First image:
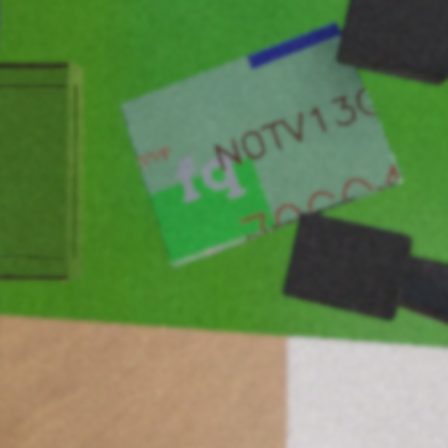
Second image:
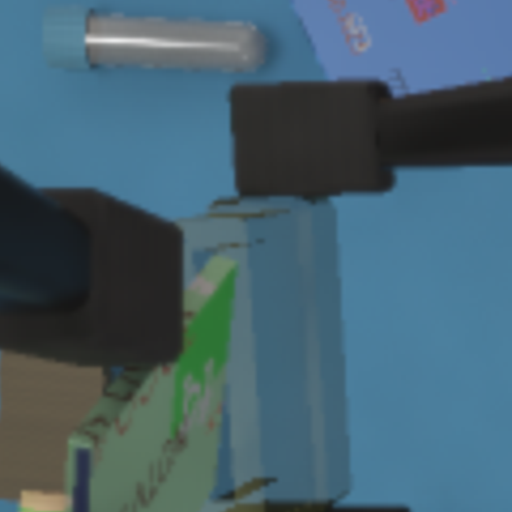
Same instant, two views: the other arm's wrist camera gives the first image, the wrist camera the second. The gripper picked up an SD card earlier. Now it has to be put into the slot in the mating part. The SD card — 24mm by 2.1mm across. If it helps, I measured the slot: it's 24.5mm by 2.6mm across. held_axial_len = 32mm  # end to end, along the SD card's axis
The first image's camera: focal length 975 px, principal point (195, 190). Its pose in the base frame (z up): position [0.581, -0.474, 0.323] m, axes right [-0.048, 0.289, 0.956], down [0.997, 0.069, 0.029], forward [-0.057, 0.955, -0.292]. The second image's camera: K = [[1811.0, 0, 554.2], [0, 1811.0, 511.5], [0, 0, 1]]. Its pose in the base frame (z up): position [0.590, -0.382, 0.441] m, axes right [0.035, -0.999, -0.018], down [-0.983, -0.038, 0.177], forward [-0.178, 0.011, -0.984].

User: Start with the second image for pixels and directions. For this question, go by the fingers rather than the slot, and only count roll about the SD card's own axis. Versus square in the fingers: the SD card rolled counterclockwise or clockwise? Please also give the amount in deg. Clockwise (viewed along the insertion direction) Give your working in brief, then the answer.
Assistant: Across its leading end, its midline runs from (203, 371) to (226, 377)
Square in the fingers, that would run from (204, 374) to (226, 374)
So it's rolled about 17° clockwise
Final answer: 17° clockwise

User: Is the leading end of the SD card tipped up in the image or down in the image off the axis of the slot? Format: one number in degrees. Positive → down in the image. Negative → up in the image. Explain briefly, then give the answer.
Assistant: Leading end at (215, 374)
20 mm back along its center line: (133, 491)
If it were straight, that would be at (120, 407)
The difference has a component of 84.3 px down in the image
At about 12.52 px/mm, that's 84.3 / 12.52 = 6.7 mm
Its back end leans asin(6.7 / 20) = 20° that way, so its leading end points up in the image
Final answer: -20

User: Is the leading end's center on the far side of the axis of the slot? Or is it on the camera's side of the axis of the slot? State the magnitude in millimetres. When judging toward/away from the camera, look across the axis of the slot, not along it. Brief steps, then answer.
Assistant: The second image: leading end at (215, 374), slot at (213, 378)
The first image: leading end at (146, 184), slot at (75, 171)
Let g be the gap along the axis, d the offset away from the second image's camera, and s the offset downward in the second image
s ≈ -0.3 mm
In the second image it looks -0.2 mm out along the axis: 0.39 g + 0.92 d = -0.2
In the first image it looks 9.7 mm out along the axis: 0.97 g + 0.23 d - 0.07 s = 9.7
Solving: g = 11.2 mm, d = -4.9 mm
Final answer: 4.9 mm to the camera's side

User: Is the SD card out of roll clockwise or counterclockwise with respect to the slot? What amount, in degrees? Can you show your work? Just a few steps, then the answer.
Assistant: Across its leading end, its midline runs from (203, 371) to (226, 377)
Matched to the slot, that would run from (204, 374) to (226, 374)
So it's rolled about 17° clockwise
Final answer: 17° clockwise

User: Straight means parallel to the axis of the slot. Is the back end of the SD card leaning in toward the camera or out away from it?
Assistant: away

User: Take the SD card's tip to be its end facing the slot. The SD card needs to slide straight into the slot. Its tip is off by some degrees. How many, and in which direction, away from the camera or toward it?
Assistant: 7 degrees, toward the camera.
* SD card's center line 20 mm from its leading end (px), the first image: (284, 132)
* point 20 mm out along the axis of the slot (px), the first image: (214, 172)
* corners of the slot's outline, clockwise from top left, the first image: (73, 84), (77, 86), (76, 257), (72, 258)
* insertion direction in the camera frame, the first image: [-0.99, -0.01, 0.12]
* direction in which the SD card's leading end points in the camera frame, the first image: [-0.93, 0.35, 0.10]
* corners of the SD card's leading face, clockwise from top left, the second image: (214, 253), (238, 259), (215, 485), (193, 479)
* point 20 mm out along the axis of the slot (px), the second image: (126, 408)
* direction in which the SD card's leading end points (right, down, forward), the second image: [0.18, -0.54, 0.82]
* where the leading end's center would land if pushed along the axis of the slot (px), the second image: (258, 359)
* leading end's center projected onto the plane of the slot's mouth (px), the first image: (67, 184)
